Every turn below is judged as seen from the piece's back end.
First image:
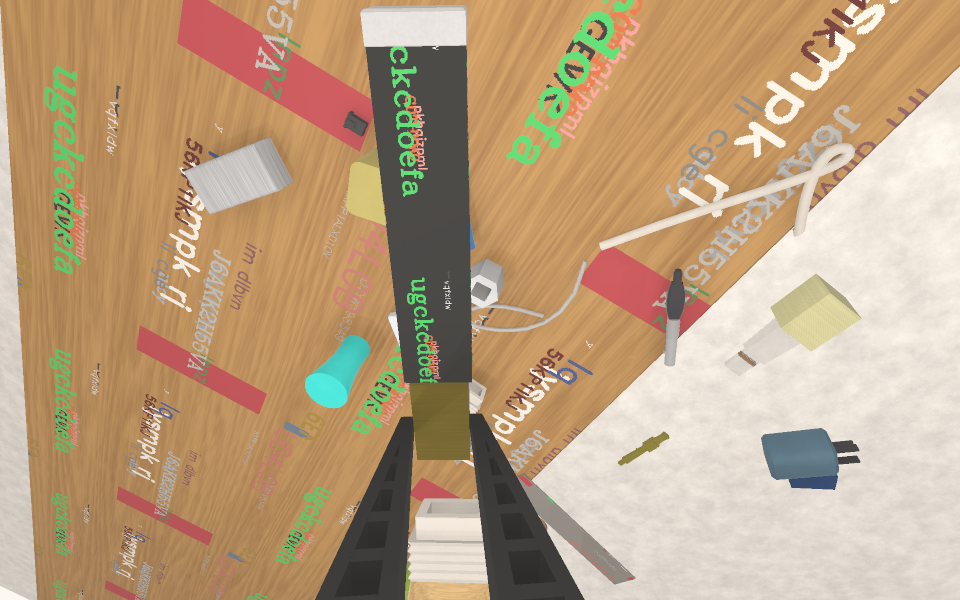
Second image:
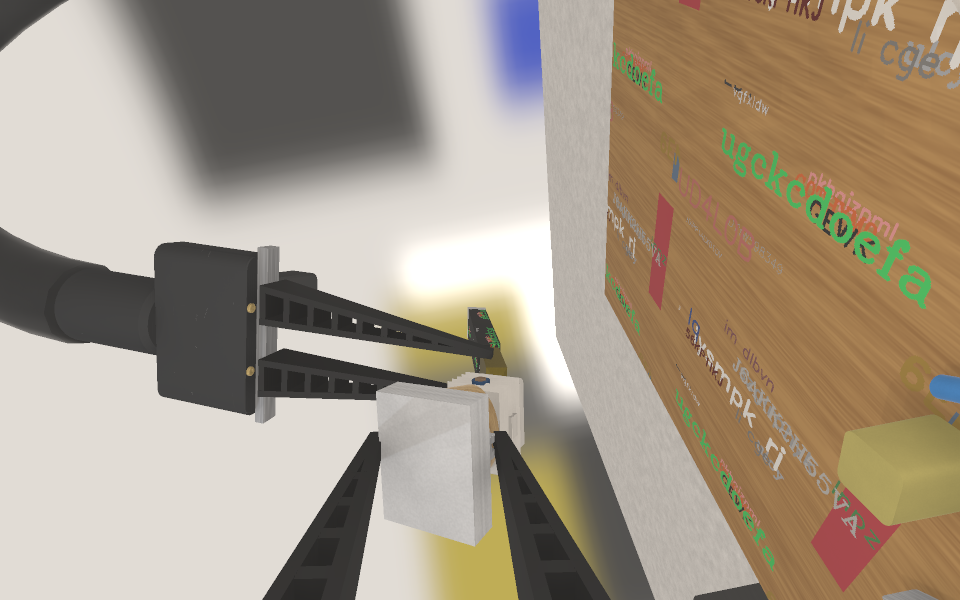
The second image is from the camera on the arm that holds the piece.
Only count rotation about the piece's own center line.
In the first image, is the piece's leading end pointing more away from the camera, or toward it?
Toward
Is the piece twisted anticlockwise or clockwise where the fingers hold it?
Anticlockwise
